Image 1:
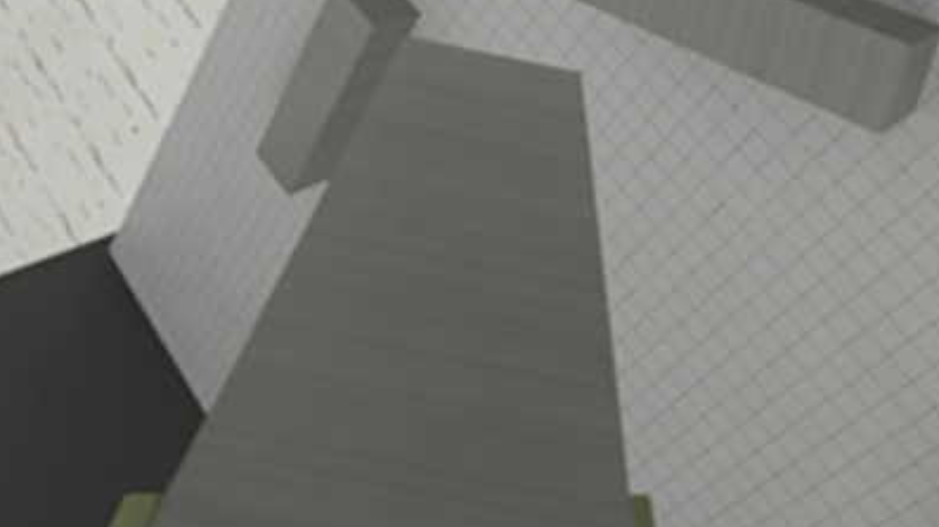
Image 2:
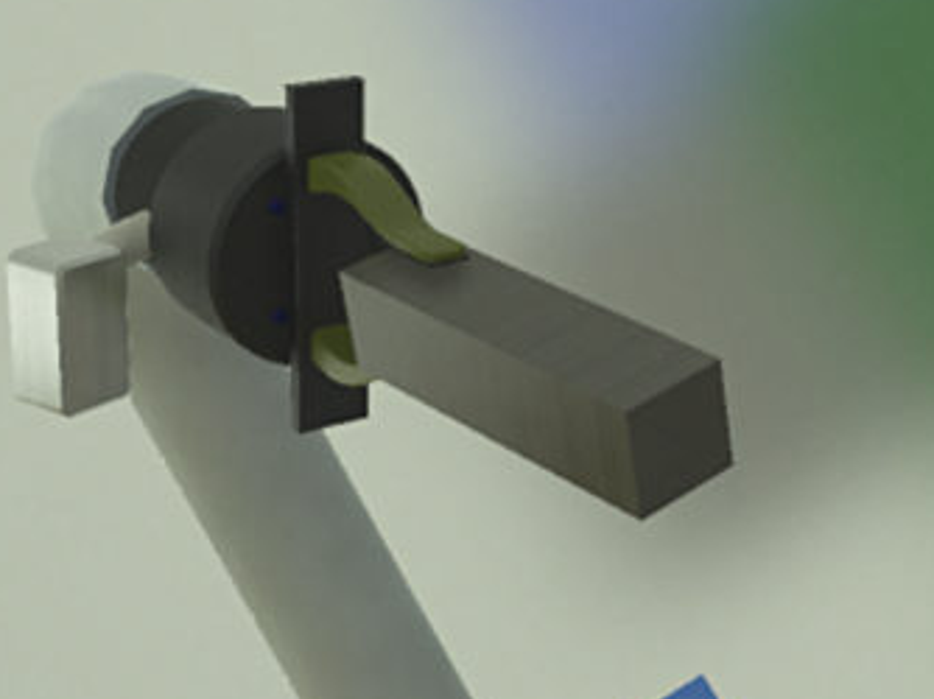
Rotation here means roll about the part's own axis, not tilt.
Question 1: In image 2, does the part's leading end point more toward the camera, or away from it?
Toward
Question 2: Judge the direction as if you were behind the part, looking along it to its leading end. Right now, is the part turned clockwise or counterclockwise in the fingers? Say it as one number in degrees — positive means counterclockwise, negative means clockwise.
-12
